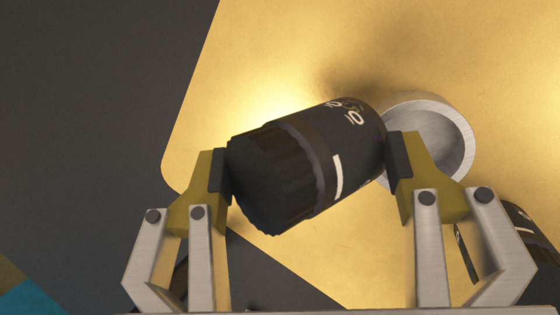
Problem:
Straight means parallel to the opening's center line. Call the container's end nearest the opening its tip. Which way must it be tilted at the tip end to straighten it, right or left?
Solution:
left

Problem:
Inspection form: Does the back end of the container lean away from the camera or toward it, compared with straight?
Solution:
The back end leans 2° away from the camera.

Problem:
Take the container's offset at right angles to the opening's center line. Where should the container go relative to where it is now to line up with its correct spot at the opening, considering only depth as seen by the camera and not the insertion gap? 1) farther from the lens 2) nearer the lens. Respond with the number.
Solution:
1

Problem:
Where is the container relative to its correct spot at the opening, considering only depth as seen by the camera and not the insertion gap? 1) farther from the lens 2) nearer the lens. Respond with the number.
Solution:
2

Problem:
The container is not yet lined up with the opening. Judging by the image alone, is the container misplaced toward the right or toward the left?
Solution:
Toward the left

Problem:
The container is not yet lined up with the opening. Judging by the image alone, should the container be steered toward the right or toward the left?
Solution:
Toward the right
